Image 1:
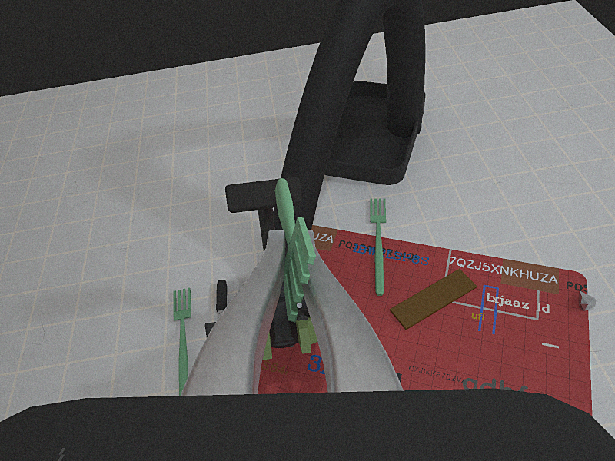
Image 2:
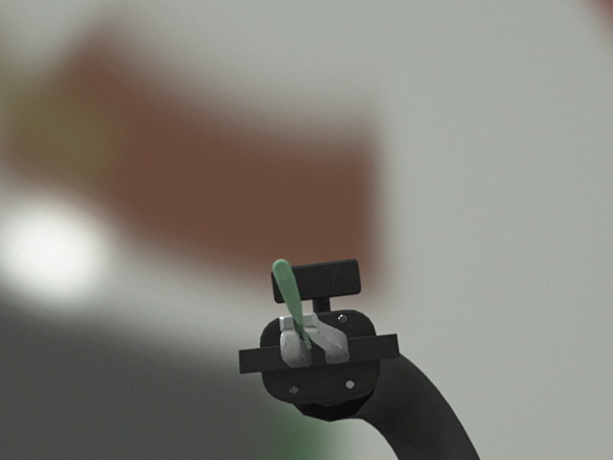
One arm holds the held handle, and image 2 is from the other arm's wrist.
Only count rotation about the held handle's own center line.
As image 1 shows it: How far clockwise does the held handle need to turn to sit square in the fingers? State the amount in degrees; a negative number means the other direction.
-17
